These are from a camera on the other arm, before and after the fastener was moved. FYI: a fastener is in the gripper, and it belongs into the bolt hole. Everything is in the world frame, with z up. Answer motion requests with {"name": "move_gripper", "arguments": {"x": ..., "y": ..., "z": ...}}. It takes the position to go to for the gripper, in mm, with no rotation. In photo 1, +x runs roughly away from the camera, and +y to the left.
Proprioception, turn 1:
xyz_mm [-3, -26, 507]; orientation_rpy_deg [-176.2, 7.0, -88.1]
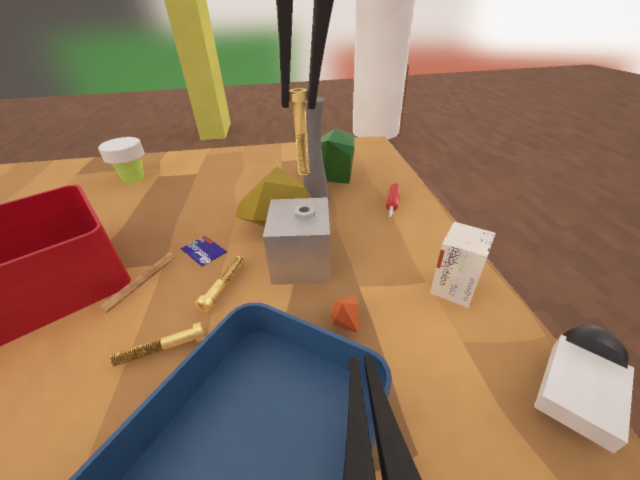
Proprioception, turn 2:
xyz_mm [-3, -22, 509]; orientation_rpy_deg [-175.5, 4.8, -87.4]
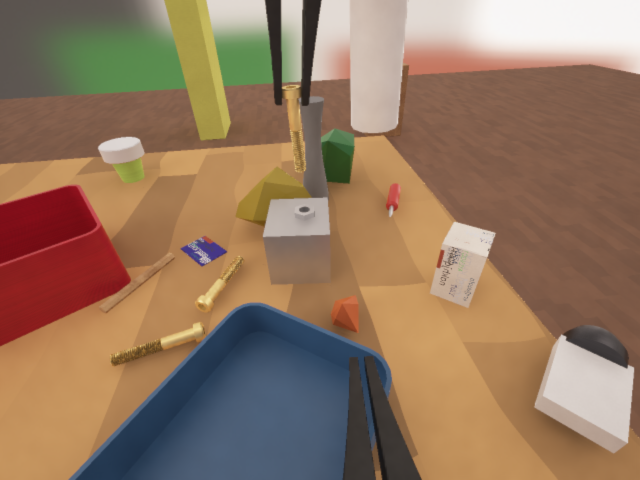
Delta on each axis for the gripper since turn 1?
[0, 4, 2]
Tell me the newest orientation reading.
[-175.5, 4.8, -87.4]
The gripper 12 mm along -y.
{"name": "move_gripper", "arguments": {"x": -3, "y": -34, "z": 509}}
